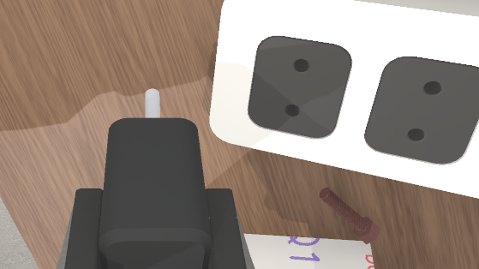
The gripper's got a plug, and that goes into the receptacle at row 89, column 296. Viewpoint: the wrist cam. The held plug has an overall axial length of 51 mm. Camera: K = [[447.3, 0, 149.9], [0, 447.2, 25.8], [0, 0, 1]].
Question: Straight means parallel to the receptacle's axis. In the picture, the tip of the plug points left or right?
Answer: left

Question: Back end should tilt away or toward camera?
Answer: toward

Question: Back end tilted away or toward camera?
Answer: away

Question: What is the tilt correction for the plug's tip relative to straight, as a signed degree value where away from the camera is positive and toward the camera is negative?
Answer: +8°

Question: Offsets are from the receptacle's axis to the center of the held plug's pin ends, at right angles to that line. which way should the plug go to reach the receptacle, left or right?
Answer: right

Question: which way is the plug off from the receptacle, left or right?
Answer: left

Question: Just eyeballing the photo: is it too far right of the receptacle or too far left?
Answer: It's too far left.
